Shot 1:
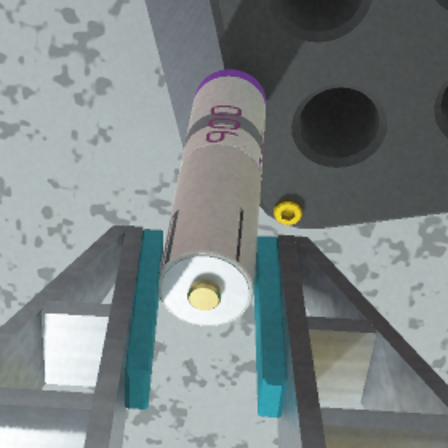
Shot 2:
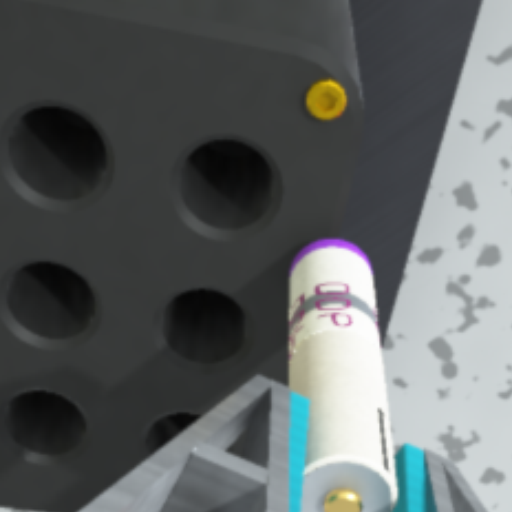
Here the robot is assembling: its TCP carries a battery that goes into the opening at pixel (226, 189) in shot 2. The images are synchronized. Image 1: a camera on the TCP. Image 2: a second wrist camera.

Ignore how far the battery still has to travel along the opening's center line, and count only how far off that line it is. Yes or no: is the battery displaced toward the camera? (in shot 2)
No

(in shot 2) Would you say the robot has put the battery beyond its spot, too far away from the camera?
Yes

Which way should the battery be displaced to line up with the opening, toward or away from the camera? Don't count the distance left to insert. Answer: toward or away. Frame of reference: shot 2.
toward

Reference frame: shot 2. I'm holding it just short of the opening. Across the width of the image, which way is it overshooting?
To the right.
